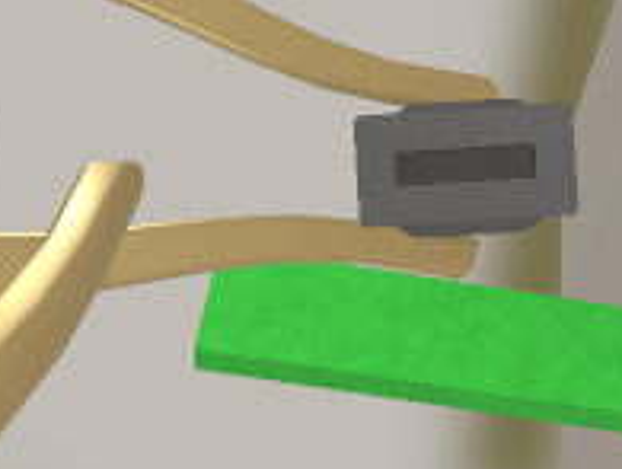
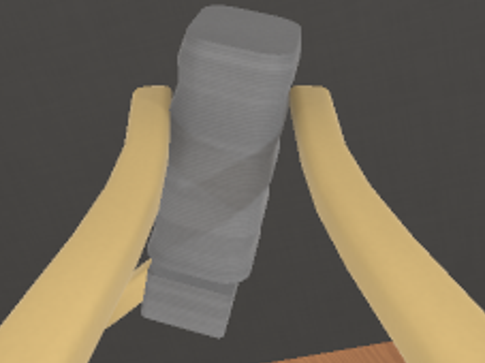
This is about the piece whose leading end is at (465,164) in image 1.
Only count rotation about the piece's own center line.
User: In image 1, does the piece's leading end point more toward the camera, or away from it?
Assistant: Toward
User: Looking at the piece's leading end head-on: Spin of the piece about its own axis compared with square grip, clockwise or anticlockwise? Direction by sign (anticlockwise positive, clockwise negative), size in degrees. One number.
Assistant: 12
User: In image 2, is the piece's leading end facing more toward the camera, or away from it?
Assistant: Away
